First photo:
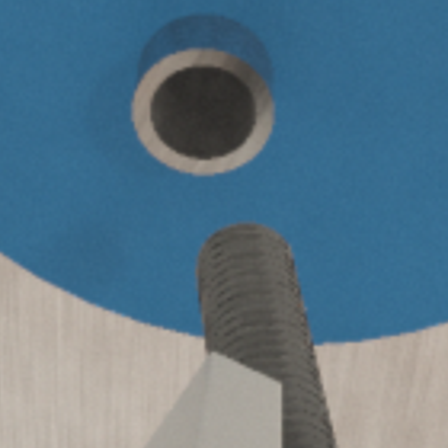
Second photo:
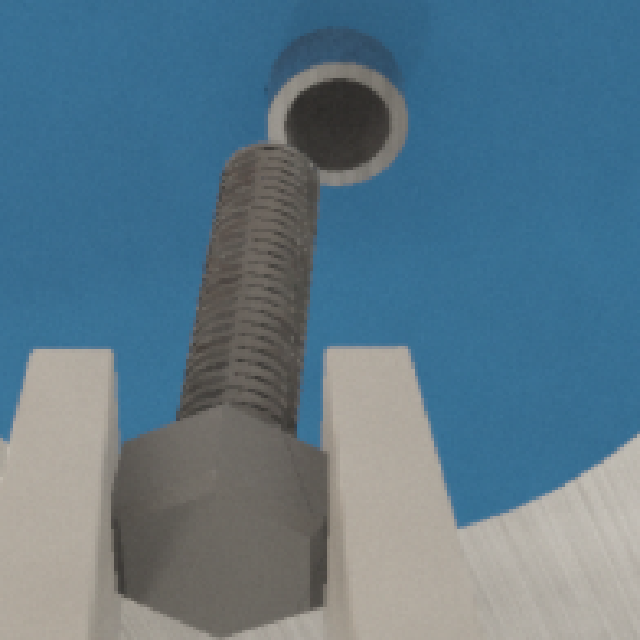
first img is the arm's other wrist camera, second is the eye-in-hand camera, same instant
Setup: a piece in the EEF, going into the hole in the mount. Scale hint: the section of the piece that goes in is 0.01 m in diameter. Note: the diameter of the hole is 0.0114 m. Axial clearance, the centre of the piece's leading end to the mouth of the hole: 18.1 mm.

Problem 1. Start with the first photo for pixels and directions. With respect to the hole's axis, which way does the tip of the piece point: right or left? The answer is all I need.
left

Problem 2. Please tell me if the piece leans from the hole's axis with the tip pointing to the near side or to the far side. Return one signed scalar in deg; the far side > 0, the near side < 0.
1.1

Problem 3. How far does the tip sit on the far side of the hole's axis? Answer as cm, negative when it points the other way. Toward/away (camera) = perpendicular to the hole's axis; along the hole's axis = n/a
0.68

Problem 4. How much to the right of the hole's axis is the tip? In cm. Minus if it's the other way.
0.46

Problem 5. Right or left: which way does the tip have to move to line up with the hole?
left
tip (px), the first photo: (243, 261)
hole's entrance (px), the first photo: (203, 113)
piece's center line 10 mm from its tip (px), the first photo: (254, 319)
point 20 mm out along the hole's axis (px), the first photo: (198, 213)
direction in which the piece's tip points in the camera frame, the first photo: [-0.11, -0.56, 0.82]
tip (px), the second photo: (270, 181)
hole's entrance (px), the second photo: (337, 125)
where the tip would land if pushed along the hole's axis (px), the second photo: (270, 93)
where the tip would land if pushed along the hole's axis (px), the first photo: (244, 169)
